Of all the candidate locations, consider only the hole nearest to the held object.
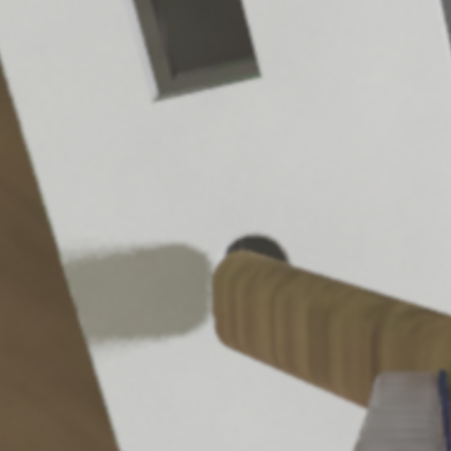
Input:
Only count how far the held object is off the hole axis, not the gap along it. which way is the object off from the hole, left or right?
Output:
left

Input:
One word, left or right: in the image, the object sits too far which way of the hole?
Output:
left

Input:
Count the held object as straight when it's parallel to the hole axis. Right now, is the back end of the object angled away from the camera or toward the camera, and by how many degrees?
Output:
Toward the camera, 15.7 degrees

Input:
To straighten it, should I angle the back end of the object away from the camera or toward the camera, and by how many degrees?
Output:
Away from the camera, 15.7 degrees

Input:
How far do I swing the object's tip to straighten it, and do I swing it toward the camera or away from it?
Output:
15.7°, toward the camera

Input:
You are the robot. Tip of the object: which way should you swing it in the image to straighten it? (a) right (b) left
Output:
a

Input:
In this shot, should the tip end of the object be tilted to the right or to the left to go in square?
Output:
It should be tilted to the right.

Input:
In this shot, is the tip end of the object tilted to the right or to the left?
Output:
It's tilted to the left.

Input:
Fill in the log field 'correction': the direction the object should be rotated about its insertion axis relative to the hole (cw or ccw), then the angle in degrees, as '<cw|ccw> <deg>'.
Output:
ccw 13.4

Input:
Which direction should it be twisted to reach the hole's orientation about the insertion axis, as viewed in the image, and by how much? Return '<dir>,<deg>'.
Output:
counterclockwise,13.4
